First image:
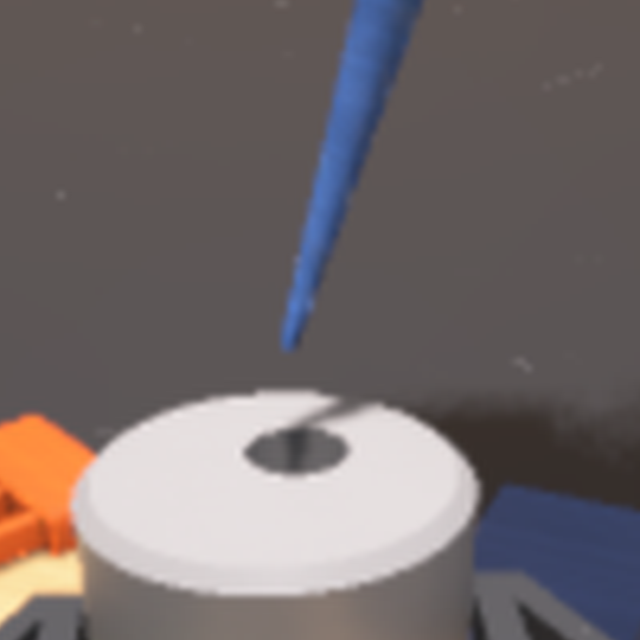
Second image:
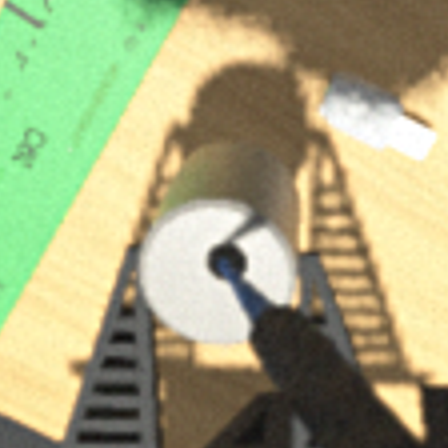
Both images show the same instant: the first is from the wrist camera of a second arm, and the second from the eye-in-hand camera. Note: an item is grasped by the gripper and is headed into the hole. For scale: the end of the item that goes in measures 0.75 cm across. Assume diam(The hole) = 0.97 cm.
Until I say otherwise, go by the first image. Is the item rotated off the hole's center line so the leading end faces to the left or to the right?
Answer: Left

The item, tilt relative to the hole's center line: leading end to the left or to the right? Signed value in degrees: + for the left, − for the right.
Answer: 18

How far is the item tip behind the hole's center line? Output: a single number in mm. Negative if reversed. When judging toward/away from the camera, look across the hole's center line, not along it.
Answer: 4

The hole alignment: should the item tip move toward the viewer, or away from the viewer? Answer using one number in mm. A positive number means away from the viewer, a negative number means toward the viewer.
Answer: -4

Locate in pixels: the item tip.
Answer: (288, 347)

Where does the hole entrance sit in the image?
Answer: (297, 450)

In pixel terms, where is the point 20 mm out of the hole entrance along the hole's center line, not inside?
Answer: (290, 235)

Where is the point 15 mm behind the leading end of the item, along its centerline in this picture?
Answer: (336, 182)

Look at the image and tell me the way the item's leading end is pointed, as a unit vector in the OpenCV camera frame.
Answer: [-0.28, 0.86, 0.43]

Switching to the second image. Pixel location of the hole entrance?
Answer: (227, 262)

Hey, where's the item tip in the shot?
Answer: (221, 262)

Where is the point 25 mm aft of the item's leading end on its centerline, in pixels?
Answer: (249, 296)

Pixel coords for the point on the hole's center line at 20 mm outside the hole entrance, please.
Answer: (218, 299)

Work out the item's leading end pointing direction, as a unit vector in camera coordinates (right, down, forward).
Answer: [-0.34, -0.41, 0.85]

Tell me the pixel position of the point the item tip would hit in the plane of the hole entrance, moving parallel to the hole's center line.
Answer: (224, 247)

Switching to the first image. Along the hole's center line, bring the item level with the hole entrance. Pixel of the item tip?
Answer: (291, 433)
